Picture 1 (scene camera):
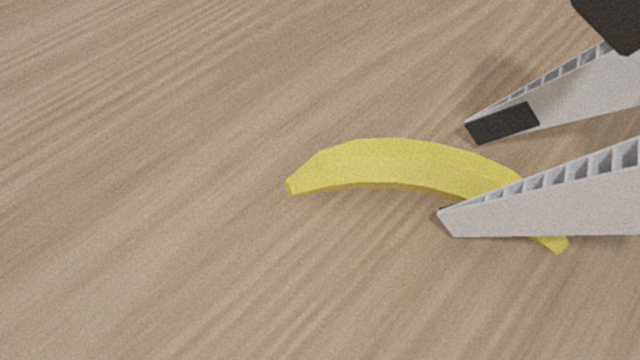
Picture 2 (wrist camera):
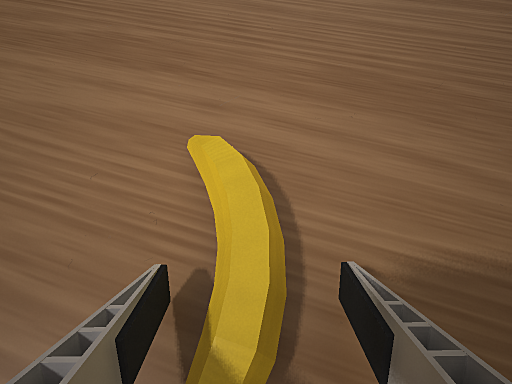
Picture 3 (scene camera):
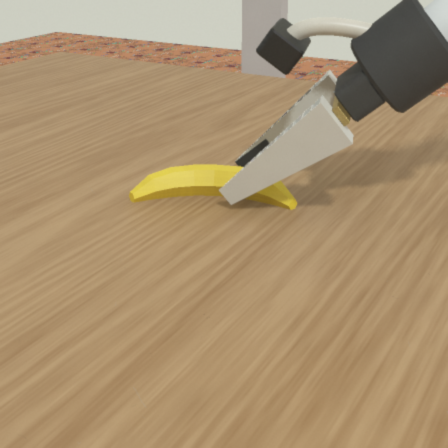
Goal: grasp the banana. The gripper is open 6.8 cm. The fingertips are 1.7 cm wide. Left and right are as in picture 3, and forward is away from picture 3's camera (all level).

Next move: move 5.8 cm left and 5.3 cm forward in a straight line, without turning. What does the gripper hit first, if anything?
The banana
